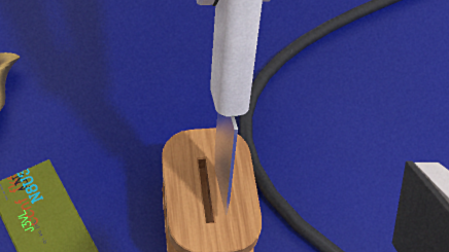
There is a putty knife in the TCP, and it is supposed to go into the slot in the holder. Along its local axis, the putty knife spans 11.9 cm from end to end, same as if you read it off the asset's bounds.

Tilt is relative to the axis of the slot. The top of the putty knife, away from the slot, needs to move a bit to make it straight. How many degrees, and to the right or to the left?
1.8° to the right
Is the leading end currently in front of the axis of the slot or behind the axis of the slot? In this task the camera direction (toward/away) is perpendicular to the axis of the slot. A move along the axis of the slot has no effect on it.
in front
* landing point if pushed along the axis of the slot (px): [219, 194]
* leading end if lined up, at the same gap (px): [206, 185]
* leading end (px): [220, 190]
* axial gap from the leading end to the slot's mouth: 3 mm
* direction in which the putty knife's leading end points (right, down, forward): [-0.01, 0.68, 0.73]
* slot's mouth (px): [205, 189]
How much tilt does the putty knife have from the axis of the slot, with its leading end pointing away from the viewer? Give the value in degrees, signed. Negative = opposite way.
-12.7
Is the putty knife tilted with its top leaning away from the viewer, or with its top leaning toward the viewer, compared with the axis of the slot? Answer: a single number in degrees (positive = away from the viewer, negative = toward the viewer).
12.7
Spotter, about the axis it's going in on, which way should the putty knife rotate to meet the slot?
Clockwise
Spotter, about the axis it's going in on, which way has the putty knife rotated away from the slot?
Counterclockwise
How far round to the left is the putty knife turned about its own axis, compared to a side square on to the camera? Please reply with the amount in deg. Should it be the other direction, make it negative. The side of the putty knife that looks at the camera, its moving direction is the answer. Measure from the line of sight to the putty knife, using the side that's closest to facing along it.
-13.8
